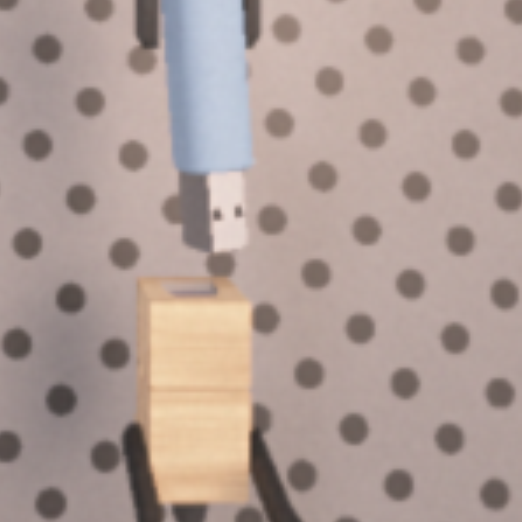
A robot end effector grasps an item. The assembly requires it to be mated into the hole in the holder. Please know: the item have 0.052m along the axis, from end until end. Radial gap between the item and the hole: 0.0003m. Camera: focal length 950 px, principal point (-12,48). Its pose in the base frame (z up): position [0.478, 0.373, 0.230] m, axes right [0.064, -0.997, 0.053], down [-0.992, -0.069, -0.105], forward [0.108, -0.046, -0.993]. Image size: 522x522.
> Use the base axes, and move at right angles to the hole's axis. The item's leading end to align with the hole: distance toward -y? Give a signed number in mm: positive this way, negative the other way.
-2.7

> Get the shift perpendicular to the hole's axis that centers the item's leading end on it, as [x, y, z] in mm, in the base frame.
[0.6, 2.7, -5.6]

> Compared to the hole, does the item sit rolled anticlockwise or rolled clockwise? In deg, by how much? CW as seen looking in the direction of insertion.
Unclear from this view: probably between 4° clockwise and 26° anticlockwise. I'd look again from closer, or from another side.

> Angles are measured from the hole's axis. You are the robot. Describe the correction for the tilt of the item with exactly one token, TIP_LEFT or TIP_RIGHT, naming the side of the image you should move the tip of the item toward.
TIP_LEFT

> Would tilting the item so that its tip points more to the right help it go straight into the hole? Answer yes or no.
no

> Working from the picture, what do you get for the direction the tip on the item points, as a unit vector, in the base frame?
[-0.98, -0.14, -0.11]

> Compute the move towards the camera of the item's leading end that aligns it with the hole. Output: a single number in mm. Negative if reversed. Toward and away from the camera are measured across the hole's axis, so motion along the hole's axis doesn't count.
-4.7

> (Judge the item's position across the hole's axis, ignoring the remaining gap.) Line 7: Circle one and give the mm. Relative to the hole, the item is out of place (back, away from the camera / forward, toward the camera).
Forward, toward the camera, 4.7 mm

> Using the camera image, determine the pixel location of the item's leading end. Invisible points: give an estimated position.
(218,246)

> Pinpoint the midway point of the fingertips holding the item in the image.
(197,48)

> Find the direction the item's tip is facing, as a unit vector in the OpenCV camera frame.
[0.07, 1.00, 0.01]

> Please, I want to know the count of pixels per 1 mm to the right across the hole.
6.5

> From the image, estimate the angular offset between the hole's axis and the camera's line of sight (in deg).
74

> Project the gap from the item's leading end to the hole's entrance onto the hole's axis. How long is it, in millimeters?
8.1 mm

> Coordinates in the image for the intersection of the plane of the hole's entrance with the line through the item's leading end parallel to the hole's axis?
(217,299)
